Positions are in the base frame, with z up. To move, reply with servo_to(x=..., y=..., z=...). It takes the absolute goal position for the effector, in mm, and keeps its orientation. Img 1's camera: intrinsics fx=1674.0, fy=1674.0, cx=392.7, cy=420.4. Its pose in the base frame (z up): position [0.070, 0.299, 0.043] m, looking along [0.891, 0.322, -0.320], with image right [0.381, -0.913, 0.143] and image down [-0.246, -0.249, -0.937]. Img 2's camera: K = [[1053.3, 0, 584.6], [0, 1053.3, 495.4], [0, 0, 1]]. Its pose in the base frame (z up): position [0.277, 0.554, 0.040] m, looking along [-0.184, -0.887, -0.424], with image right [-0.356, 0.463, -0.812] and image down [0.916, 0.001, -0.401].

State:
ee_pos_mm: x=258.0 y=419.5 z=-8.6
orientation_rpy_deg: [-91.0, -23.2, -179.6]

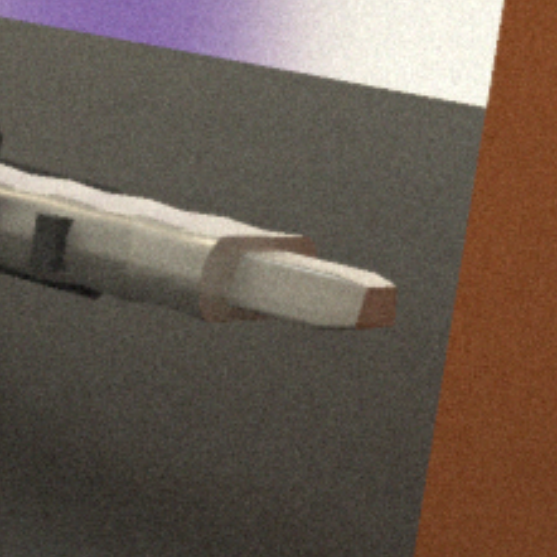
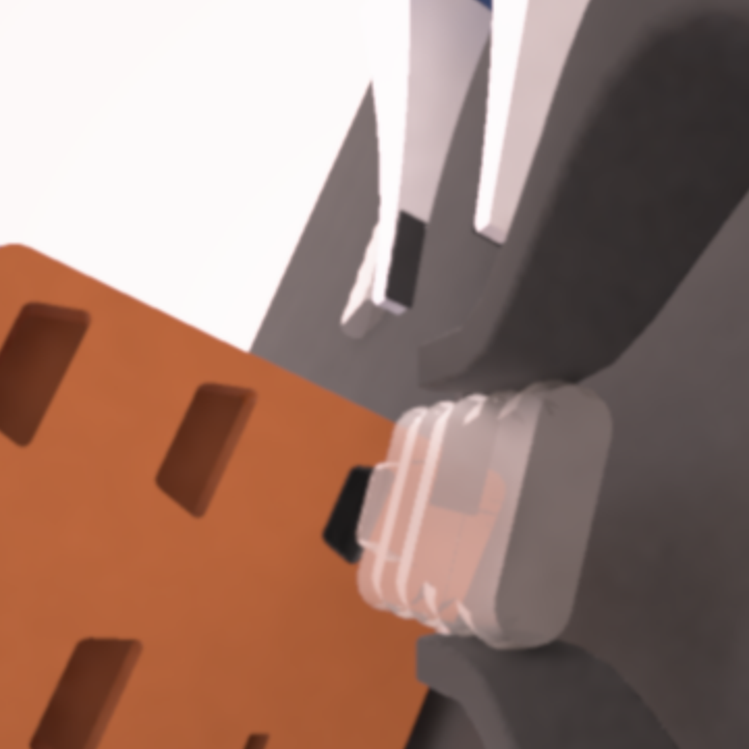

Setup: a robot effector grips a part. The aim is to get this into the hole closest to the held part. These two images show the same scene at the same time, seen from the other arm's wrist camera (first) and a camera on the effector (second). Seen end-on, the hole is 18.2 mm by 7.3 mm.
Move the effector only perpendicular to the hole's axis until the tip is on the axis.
servo_to(x=258.6, y=419.5, z=-9.2)
